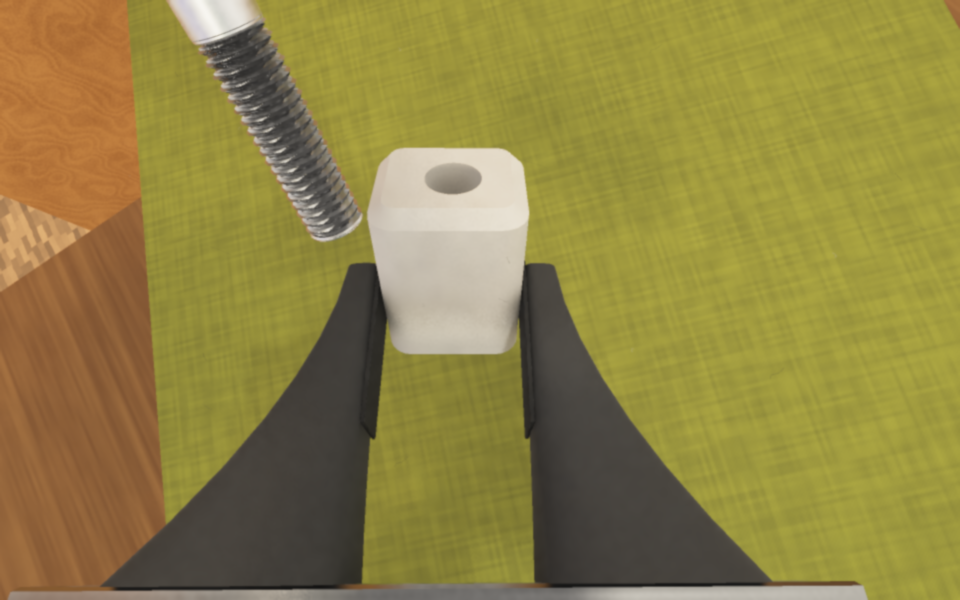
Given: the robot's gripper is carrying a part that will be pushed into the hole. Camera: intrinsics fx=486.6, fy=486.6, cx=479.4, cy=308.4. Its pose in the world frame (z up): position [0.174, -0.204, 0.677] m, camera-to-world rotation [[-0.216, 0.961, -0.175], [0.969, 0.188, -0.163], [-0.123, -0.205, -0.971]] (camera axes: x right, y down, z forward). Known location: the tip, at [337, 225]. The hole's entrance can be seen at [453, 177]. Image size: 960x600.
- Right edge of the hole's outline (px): [481, 175]
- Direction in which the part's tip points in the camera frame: [0.25, 0.69, 0.68]
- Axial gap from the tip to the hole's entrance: 1 mm
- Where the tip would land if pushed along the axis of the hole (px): [338, 231]

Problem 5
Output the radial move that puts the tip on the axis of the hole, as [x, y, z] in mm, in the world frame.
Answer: [-14.8, 11.7, -9.2]

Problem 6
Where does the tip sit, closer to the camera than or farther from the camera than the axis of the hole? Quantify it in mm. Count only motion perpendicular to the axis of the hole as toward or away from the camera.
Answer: Closer, 11 mm

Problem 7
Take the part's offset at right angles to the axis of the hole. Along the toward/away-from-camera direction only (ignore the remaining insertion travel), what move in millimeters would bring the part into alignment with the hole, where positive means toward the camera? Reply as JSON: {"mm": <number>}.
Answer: {"mm": -11}

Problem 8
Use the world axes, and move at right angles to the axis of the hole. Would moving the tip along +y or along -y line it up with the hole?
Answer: +y

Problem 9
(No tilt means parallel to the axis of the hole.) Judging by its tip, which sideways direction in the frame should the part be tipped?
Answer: Left

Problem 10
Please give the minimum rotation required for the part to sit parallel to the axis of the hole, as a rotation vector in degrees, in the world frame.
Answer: [-13, -1, -8]

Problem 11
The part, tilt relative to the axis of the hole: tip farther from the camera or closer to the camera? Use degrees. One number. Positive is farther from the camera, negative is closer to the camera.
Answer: -5

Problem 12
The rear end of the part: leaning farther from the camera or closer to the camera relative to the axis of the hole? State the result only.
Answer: Farther

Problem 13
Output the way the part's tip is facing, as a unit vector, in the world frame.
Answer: [0.49, 0.26, -0.83]
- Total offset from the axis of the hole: 21 mm
